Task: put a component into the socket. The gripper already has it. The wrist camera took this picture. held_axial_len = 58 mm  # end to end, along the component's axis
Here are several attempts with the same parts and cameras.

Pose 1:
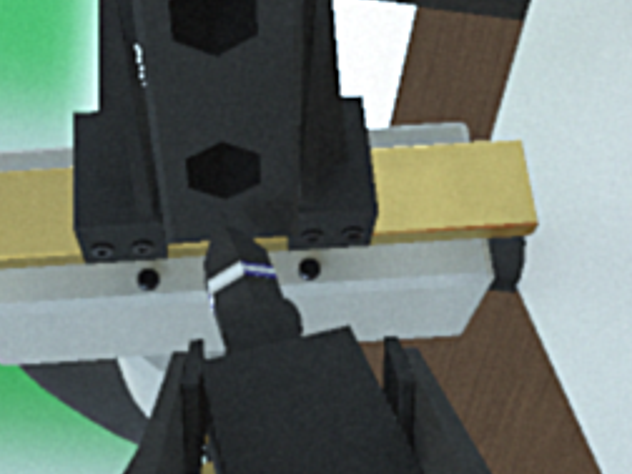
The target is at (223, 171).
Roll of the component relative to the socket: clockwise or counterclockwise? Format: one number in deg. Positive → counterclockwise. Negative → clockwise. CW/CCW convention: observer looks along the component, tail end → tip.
0.0
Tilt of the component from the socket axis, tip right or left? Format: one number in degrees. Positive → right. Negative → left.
-11.3
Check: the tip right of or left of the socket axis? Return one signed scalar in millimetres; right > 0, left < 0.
-0.6
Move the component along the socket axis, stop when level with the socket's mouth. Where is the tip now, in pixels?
(222, 204)

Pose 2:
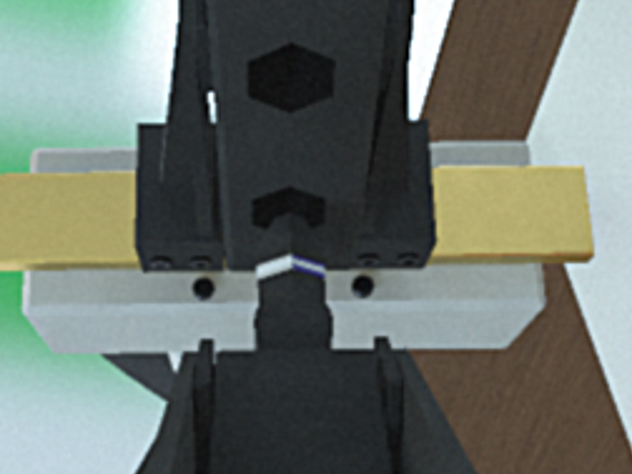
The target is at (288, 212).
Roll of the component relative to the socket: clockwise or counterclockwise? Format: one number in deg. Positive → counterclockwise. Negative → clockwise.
0.0
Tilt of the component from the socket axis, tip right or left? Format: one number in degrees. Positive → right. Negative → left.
0.0
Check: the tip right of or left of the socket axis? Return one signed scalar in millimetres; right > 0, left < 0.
0.0
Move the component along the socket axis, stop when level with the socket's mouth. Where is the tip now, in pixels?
(288, 212)

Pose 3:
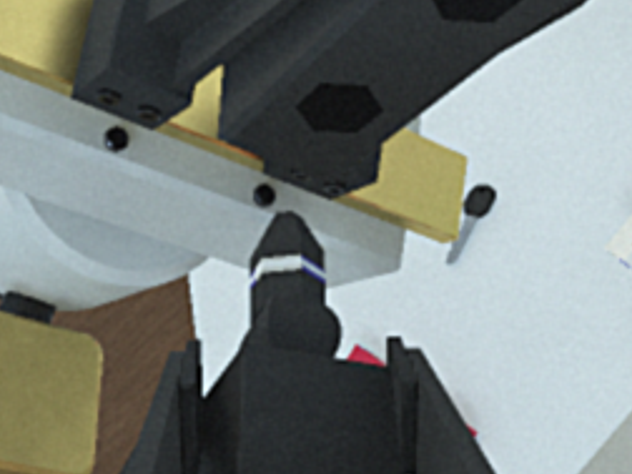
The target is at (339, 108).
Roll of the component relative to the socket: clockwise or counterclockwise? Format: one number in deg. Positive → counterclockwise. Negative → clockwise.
13.0
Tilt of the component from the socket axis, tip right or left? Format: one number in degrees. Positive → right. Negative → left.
-2.0
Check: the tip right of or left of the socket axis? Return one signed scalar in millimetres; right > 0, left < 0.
-8.1
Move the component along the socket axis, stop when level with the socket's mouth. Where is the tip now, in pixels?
(288, 157)

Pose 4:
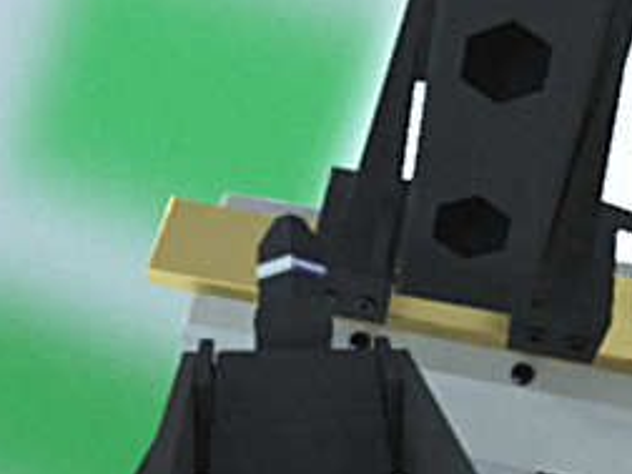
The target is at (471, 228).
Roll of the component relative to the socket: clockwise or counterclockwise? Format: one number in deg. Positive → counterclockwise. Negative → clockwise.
0.0
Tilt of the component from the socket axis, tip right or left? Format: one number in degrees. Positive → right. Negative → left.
-15.6
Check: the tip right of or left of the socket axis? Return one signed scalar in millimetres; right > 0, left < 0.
-29.1
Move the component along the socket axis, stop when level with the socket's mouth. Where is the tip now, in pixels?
(299, 193)

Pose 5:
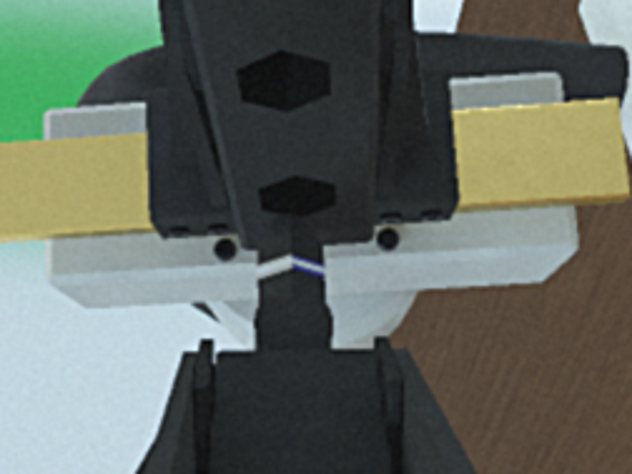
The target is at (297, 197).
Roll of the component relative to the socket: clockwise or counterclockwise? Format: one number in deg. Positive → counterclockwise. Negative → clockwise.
-4.5
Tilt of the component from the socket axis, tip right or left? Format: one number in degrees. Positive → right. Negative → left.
0.5
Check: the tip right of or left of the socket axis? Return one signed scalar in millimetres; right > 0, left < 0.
-1.6
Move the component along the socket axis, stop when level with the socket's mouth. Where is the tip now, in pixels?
(288, 213)

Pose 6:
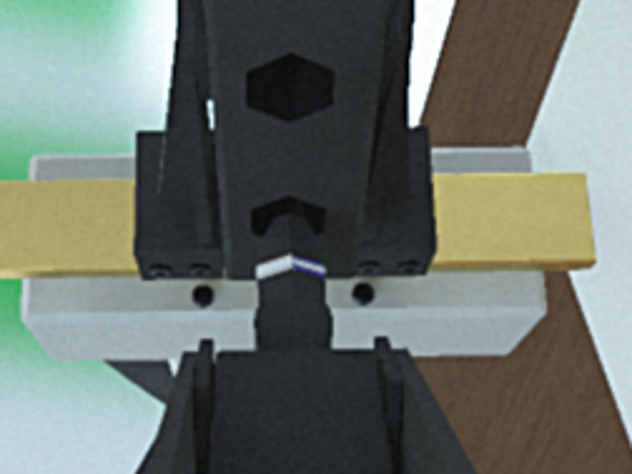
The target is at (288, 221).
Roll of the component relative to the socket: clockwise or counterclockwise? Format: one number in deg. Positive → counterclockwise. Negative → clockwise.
-0.1
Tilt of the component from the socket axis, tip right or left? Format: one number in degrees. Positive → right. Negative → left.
0.0
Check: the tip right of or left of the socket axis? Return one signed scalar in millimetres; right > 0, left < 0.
0.1
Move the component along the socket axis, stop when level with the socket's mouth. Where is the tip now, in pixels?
(288, 221)

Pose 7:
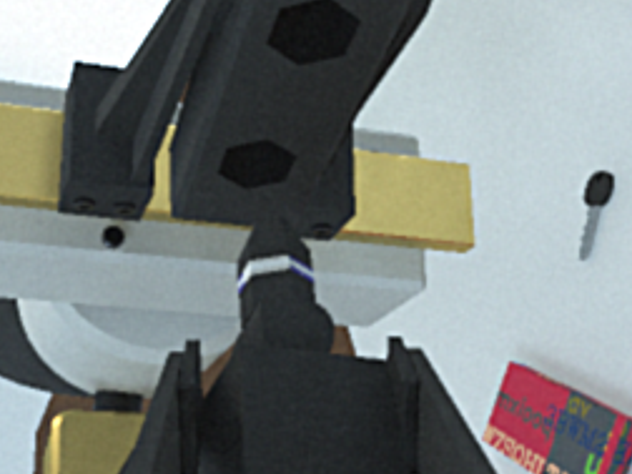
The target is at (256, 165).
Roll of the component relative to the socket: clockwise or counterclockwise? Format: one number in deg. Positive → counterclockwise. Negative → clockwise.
-3.9
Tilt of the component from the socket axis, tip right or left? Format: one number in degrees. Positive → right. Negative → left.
0.0
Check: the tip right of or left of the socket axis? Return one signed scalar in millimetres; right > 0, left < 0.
1.5
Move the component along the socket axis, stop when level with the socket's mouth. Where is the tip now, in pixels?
(265, 165)

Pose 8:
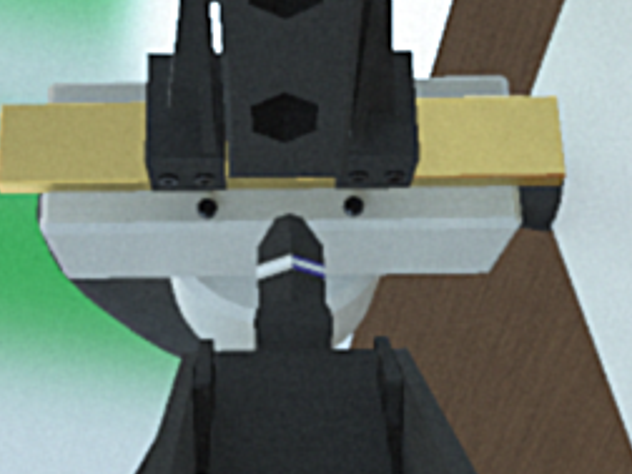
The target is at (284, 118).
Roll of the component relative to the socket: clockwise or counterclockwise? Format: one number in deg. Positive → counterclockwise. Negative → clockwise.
0.0
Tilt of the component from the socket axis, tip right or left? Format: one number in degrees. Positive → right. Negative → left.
0.0
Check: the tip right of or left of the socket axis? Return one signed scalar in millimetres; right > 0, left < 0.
0.2
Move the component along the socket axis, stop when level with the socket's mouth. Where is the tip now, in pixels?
(284, 93)
